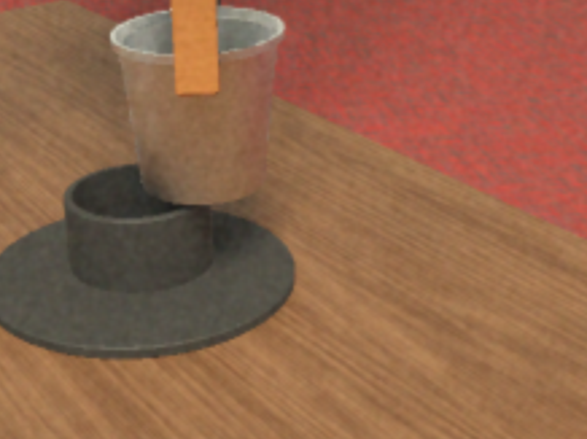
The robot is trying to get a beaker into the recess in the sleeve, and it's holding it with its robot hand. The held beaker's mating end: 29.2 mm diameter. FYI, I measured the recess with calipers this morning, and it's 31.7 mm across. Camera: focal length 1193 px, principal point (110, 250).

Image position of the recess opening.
(136, 190)

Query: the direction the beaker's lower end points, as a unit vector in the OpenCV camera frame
[0.08, 0.90, 0.44]

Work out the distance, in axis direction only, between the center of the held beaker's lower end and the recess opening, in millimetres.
2.0 mm

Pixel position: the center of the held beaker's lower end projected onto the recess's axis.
(136, 182)

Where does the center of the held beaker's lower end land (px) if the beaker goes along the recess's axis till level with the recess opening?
(203, 187)

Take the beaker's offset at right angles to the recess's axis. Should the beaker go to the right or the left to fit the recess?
It should go to the left.

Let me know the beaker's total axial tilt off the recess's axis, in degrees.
0 deg
